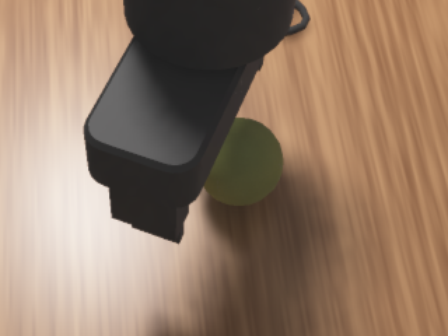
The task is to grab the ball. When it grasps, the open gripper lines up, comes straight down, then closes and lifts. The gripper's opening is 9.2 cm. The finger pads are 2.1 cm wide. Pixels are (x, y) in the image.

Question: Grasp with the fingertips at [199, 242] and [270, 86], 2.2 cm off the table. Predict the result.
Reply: It's held firmly, and lifts cleanly.
